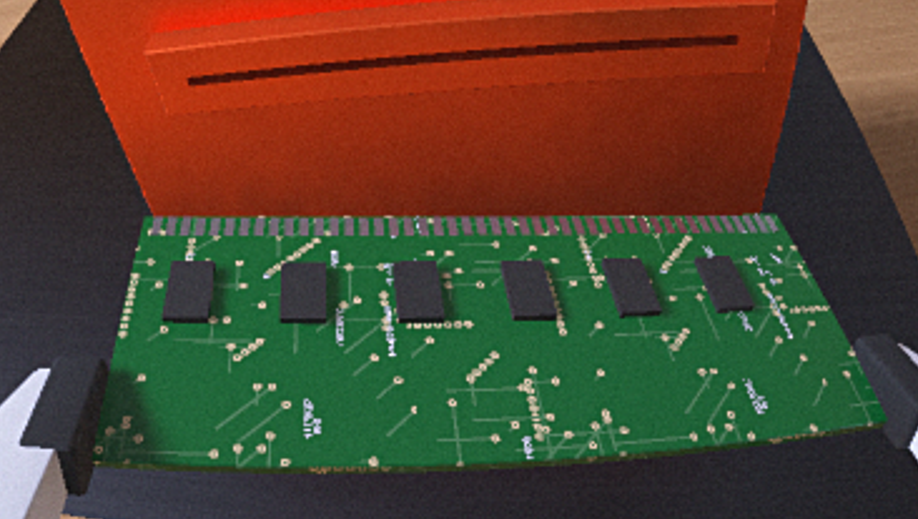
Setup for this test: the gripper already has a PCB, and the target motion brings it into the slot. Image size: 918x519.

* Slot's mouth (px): (462, 56)
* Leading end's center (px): (484, 219)
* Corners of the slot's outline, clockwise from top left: (197, 76), (727, 35), (726, 45), (200, 85)
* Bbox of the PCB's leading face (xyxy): [161, 213, 763, 224]
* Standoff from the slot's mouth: 31.5 mm
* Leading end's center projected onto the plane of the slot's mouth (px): (474, 84)
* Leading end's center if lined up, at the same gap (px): (471, 189)
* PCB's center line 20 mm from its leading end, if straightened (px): (491, 337)
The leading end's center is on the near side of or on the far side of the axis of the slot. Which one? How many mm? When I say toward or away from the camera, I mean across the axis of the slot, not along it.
5.9 mm to the far side
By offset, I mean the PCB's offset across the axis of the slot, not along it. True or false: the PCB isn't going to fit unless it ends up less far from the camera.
True
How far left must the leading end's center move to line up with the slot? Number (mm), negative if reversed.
1.6
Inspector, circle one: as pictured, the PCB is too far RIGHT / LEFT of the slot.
Right
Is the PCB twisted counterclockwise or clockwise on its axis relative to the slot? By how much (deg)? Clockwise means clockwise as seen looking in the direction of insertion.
10.5° clockwise
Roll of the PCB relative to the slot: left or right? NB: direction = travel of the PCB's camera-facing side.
Right
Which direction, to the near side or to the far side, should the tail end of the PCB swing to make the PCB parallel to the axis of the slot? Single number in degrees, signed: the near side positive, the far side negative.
-4.1
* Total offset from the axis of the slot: 6.2 mm
